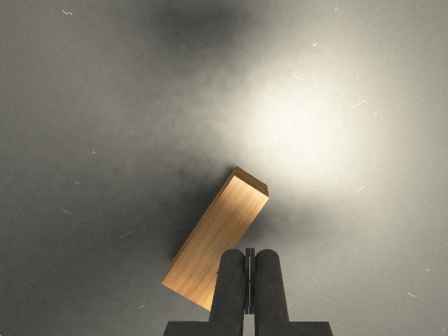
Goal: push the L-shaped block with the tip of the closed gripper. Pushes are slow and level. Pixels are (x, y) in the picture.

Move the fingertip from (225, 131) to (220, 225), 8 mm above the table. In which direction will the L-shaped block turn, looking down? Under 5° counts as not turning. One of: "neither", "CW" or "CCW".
CW
